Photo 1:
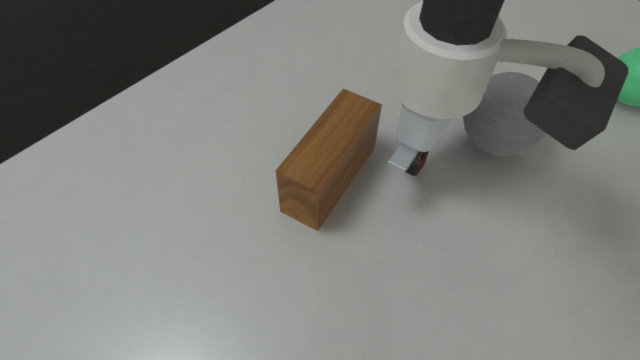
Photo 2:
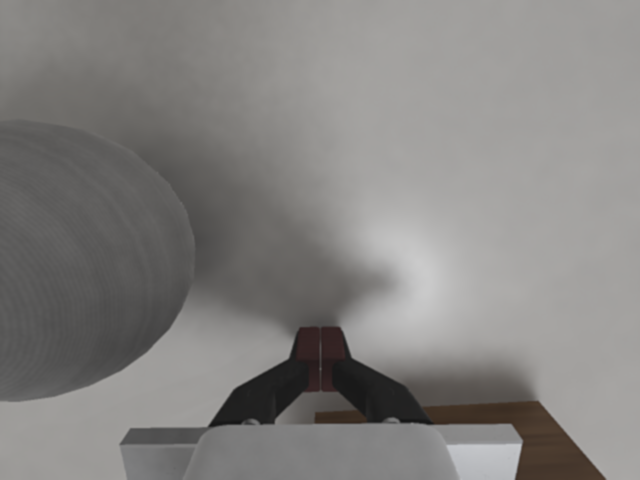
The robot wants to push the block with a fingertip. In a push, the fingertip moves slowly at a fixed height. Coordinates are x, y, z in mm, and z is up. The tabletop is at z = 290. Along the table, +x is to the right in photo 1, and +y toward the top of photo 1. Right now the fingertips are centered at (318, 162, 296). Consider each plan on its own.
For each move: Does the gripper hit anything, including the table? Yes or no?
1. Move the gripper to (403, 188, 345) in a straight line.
Yes
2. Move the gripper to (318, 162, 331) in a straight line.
No
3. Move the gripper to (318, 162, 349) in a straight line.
No
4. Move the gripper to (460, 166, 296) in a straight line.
Yes
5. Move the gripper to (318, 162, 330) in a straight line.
No
